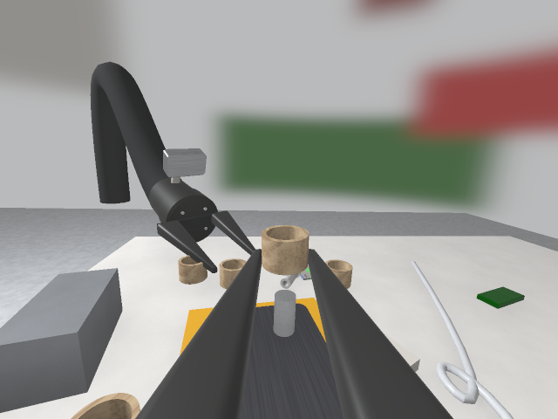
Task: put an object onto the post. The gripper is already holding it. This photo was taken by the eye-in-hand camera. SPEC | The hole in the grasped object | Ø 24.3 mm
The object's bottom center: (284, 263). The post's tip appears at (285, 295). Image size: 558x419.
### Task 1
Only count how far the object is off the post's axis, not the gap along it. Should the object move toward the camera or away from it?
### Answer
away
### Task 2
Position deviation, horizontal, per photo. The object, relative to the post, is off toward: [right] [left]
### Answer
Left
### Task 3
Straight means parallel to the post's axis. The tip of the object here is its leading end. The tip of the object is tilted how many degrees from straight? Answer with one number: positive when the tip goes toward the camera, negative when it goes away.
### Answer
-2.7°
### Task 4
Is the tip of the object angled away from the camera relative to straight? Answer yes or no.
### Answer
yes
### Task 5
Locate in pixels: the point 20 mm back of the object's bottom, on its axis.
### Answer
(285, 235)
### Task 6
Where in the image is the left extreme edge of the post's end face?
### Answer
(274, 294)
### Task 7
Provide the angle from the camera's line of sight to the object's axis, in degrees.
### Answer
62.3°
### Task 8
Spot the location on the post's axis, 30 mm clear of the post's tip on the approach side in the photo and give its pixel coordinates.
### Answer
(287, 256)
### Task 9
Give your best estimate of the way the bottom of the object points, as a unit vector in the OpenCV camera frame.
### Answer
[0.00, 0.96, 0.26]
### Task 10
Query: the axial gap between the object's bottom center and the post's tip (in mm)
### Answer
26.8 mm
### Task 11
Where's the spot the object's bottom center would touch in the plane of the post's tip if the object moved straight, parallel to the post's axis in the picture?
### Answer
(283, 299)
